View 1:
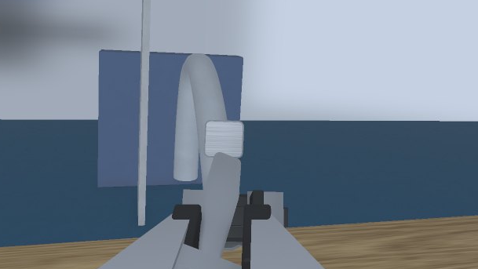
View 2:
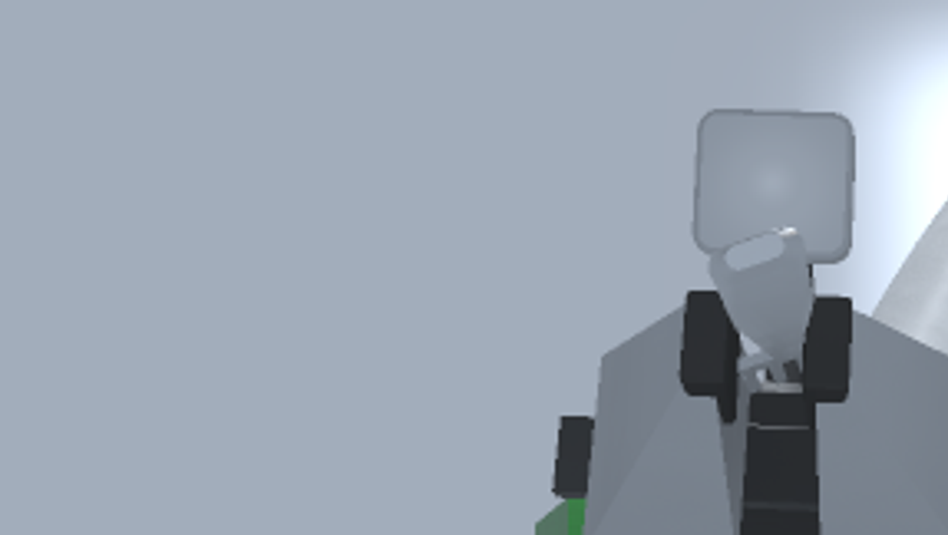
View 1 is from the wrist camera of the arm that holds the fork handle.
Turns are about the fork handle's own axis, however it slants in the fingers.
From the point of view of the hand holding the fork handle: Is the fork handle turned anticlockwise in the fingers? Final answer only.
no
